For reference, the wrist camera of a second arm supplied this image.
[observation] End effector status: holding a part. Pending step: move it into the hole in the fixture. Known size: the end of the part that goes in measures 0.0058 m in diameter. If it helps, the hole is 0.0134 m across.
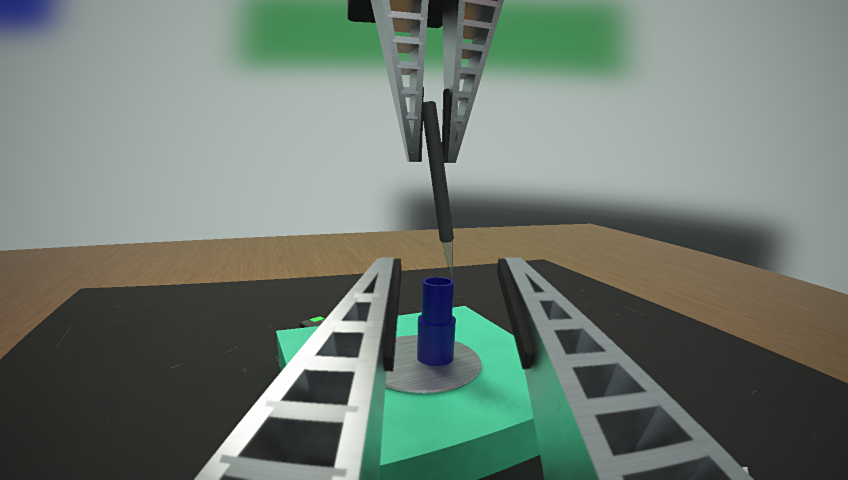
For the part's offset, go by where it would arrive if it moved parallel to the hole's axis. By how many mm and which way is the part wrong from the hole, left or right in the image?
6.9 mm right
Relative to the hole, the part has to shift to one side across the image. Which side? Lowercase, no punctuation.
left
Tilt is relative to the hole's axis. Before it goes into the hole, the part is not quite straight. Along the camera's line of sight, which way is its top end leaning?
Toward the camera
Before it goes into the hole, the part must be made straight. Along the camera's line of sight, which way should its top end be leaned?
Away from the camera
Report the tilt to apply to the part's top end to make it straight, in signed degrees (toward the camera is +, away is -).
-3°
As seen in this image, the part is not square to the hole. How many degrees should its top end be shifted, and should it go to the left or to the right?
9 degrees, to the right
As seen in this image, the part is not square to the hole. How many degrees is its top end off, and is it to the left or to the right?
9 degrees, to the left
